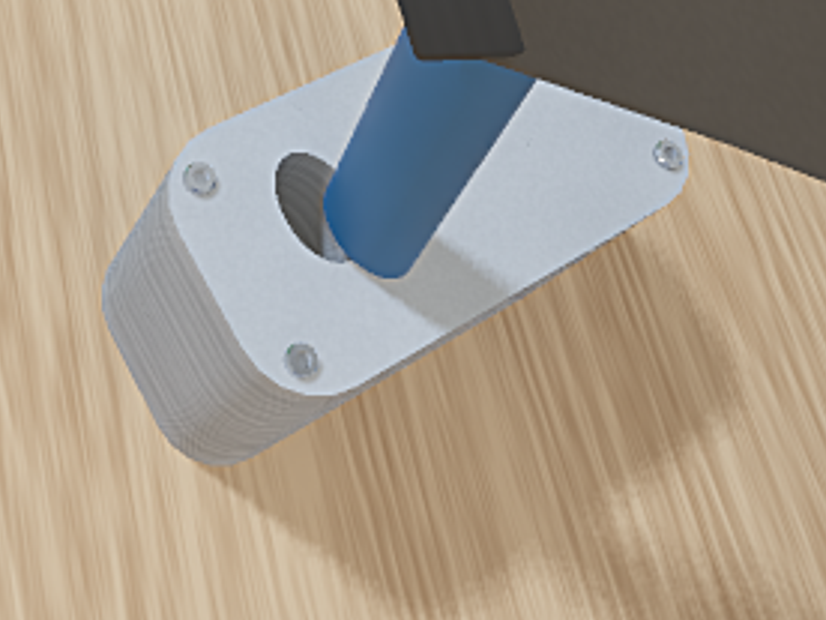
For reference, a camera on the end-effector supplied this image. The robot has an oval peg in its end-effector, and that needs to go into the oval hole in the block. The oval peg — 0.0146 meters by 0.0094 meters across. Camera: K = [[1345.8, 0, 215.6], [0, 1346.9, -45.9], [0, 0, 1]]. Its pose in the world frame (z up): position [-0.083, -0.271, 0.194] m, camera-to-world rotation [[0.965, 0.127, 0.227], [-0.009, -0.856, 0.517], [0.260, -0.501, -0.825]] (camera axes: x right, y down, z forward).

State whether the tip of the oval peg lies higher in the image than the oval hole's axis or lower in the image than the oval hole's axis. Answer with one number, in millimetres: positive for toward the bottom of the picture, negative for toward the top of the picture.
2.6
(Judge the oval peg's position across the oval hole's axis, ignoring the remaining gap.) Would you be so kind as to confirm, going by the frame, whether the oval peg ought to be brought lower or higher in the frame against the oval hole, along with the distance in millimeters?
Higher, 2.6 mm
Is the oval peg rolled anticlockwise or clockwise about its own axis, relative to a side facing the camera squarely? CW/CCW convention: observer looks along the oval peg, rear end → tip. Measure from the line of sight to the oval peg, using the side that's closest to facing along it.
Clockwise
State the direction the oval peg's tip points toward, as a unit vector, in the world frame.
[0.12, -0.07, -0.99]
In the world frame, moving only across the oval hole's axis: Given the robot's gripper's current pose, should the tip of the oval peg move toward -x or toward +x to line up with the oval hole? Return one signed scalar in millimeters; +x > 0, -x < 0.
-5.9
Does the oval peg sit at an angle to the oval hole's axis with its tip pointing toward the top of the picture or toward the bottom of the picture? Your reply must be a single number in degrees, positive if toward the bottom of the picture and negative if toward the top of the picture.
4
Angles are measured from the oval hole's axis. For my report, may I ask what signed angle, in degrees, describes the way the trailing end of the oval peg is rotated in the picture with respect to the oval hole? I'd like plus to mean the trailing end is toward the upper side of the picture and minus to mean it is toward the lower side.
+4°
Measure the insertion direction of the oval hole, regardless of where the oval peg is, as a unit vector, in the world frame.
[0.00, 0.00, -1.00]
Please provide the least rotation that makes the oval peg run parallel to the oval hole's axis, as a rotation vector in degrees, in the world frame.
[4, 7, 0]
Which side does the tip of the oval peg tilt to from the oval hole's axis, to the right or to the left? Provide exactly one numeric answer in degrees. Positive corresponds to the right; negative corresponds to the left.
7
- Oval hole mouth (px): (319, 206)
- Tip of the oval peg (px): (368, 228)
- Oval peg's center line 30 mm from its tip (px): (433, 112)
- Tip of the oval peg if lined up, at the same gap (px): (322, 203)
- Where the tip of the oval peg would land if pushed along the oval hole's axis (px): (365, 230)
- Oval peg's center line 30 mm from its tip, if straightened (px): (468, 133)
